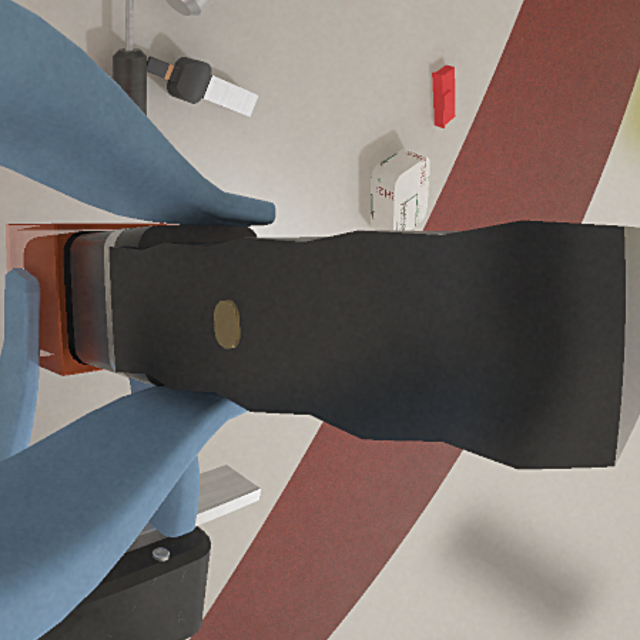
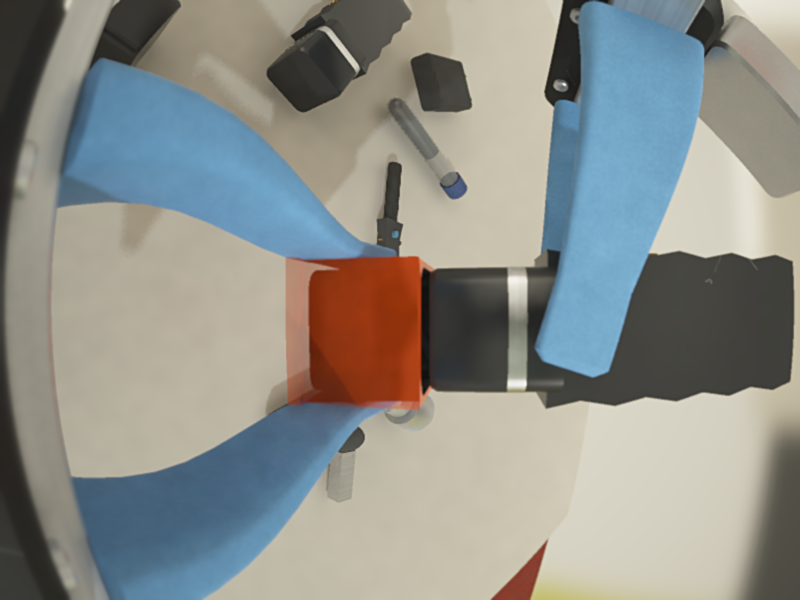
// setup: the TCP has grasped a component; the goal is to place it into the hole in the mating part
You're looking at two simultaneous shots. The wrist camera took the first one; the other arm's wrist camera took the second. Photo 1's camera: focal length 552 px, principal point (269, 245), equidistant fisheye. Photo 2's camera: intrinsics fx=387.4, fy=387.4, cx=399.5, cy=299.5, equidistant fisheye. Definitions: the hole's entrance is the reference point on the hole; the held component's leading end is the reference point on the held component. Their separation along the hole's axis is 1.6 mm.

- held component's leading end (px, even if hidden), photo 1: (126, 296)
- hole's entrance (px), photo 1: (123, 295)
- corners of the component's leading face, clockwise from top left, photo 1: (70, 237), (172, 236), (177, 347), (76, 362)
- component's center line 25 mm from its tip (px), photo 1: (195, 301)
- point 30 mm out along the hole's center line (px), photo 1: (209, 301)
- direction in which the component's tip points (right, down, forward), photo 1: [-0.70, 0.03, 0.71]
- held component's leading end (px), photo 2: (436, 327)
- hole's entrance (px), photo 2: (429, 329)
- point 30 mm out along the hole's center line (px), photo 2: (554, 328)
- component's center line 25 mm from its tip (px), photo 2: (540, 327)
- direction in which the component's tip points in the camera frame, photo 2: [-0.98, 0.01, 0.21]
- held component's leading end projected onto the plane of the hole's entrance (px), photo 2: (429, 327)
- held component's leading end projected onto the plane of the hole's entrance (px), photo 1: (122, 295)

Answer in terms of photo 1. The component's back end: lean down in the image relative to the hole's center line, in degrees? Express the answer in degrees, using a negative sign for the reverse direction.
0.1

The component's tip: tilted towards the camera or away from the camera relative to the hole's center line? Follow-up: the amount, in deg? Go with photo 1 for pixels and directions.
0.2° away

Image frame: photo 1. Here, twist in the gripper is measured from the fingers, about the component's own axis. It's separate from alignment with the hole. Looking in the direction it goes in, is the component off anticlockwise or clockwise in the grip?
anticlockwise

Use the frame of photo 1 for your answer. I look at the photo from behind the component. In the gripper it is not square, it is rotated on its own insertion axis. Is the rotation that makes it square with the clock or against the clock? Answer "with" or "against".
with

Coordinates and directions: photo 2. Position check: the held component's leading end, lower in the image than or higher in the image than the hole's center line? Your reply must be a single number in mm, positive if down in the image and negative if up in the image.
-0.3
